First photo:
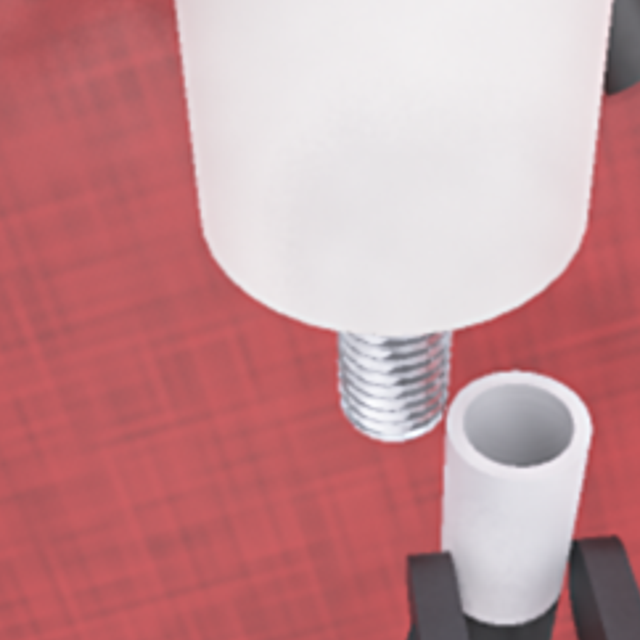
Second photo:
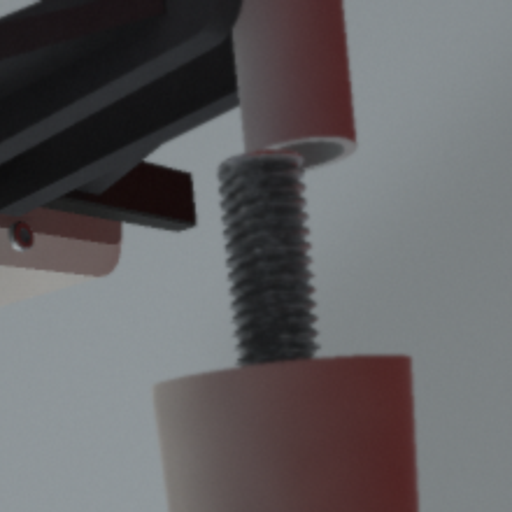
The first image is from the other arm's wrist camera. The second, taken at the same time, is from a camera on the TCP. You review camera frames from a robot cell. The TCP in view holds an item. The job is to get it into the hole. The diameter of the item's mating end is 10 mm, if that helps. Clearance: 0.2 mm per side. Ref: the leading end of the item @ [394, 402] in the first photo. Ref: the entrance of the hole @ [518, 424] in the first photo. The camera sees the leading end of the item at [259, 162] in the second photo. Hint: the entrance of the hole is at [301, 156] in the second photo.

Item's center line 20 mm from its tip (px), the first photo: [393, 233]
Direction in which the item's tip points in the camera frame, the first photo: [0.02, 0.61, 0.79]
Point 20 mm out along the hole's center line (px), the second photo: [317, 322]
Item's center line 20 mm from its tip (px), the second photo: [276, 342]
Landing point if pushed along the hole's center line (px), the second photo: [257, 135]
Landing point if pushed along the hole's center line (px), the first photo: [394, 423]

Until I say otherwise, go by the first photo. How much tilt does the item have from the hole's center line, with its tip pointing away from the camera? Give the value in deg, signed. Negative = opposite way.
1

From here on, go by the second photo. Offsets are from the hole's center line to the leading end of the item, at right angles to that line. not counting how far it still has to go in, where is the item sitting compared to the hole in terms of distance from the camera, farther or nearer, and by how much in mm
nearer, 11 mm

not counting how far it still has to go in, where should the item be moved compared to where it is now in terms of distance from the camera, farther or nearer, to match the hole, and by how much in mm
farther, 11 mm
